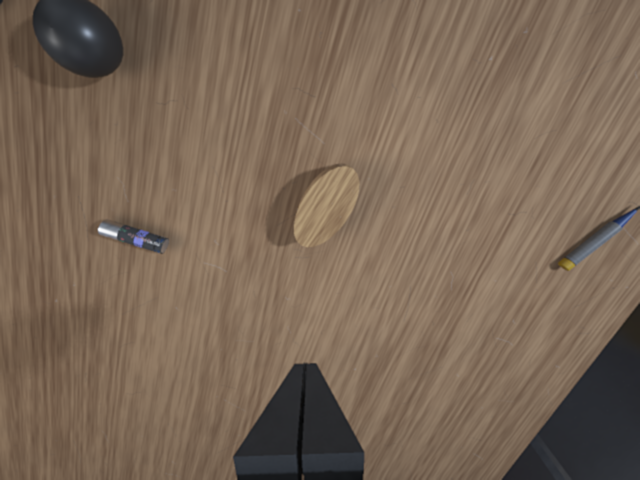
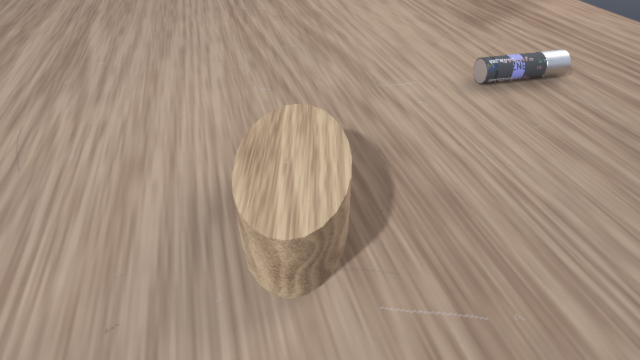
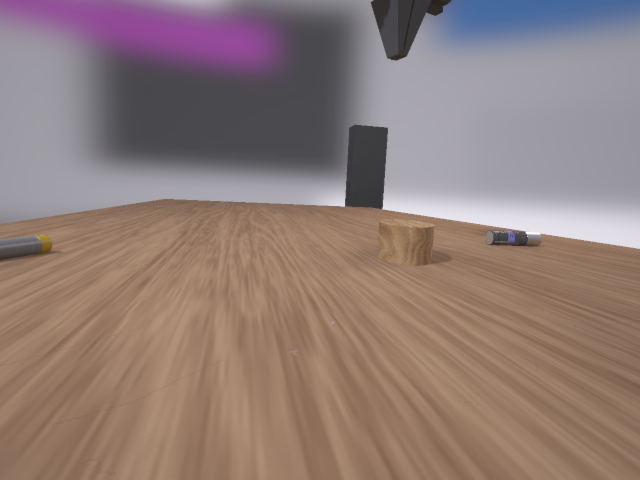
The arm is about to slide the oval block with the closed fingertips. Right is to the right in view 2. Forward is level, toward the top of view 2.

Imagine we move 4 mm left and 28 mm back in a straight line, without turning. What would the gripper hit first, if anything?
Nothing
